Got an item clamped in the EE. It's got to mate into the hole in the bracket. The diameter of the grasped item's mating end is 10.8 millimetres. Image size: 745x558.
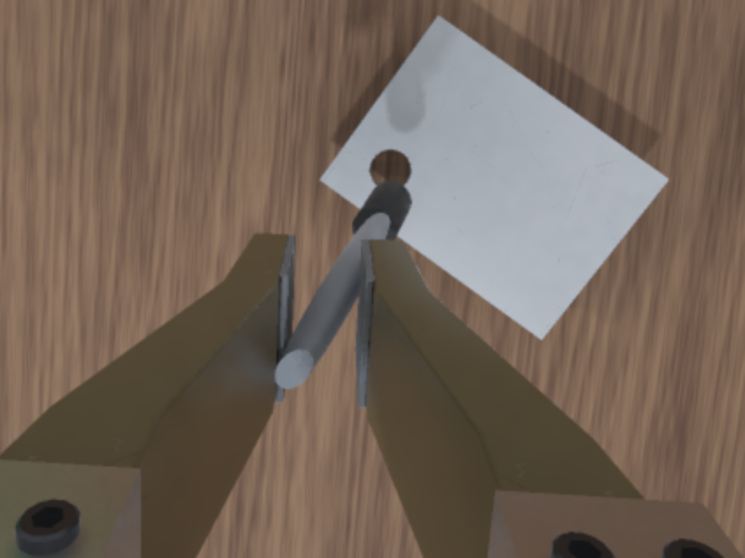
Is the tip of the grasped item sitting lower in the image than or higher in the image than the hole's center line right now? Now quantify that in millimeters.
lower, 5.3 mm
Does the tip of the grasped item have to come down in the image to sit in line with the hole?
no
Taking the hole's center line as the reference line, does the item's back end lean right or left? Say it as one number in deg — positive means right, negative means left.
-13
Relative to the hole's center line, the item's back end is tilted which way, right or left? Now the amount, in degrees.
left, 13°
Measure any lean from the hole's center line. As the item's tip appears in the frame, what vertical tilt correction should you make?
Tip tilted down
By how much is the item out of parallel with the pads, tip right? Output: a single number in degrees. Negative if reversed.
15
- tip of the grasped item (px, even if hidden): (391, 199)
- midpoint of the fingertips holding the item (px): (326, 292)
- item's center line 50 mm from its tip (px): (338, 291)
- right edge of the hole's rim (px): (411, 170)
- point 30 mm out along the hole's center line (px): (392, 179)
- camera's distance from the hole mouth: 21.2 cm
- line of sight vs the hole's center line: 5°
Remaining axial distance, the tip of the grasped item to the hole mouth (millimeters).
Hard to tell from nearly end-on: probably 24 to 46 mm. A side view would settle it.
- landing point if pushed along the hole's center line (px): (389, 187)
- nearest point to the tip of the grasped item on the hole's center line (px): (392, 179)
